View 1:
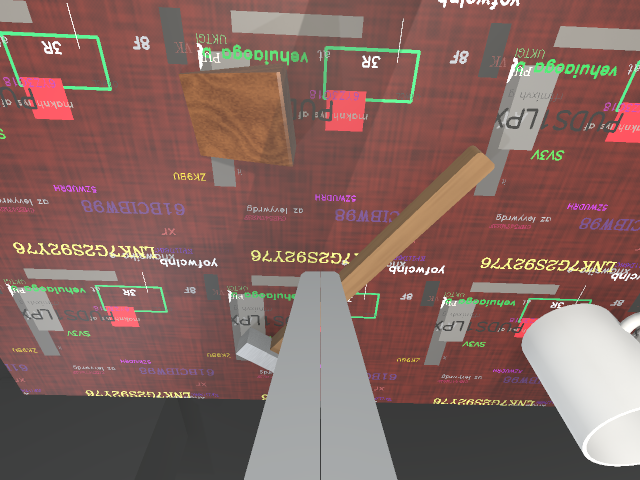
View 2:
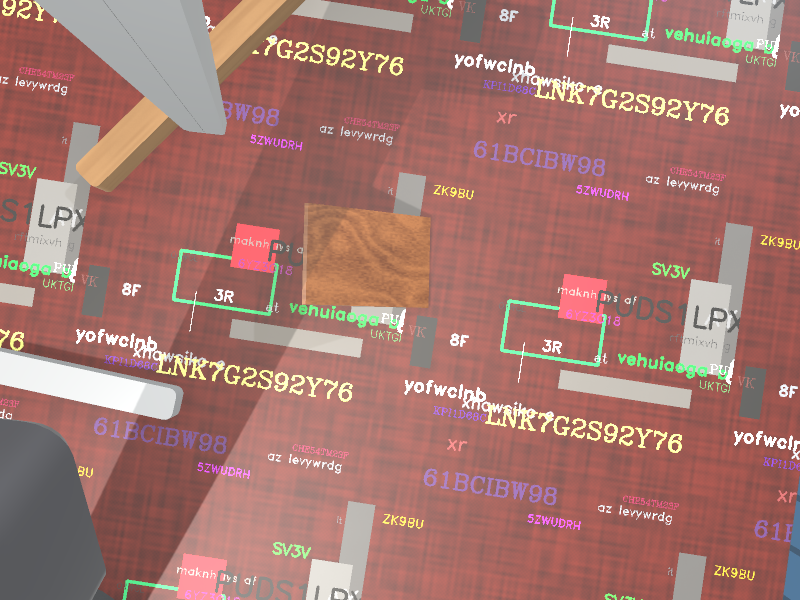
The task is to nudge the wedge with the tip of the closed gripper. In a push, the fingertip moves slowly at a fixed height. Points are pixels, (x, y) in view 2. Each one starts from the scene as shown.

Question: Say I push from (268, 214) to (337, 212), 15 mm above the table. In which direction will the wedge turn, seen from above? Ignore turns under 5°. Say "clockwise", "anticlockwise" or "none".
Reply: clockwise

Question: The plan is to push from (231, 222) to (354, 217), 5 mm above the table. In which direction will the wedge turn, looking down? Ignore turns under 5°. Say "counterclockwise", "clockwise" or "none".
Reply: clockwise

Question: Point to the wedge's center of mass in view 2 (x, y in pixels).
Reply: (353, 259)

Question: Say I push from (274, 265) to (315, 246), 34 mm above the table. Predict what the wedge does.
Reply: It slides, and turns clockwise by about 10° (seen from above).

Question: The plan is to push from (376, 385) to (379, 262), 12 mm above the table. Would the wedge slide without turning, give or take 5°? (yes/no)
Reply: no

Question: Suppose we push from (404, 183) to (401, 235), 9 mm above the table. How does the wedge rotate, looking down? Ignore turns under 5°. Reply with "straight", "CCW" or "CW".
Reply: CW

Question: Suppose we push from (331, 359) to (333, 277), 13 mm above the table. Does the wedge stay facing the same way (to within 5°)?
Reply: No
